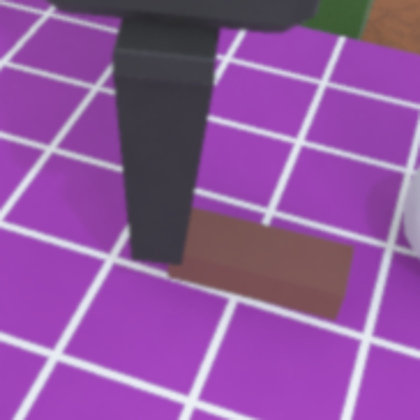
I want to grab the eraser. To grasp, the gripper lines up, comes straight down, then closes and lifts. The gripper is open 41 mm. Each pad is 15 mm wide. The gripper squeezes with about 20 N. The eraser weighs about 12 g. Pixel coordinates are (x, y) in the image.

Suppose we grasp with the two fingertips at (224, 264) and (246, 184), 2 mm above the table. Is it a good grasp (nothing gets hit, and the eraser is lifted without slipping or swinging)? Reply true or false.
false
